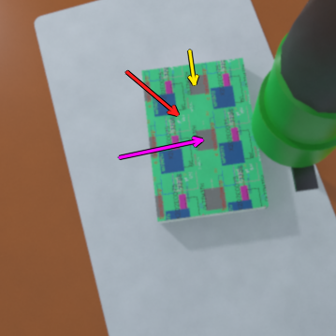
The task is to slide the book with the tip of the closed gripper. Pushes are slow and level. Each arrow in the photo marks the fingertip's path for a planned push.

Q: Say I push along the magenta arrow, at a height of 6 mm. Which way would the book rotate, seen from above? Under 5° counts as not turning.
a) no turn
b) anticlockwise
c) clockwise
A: a

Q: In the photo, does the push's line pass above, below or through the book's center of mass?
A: Through it

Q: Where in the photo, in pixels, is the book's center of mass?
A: [202, 138]
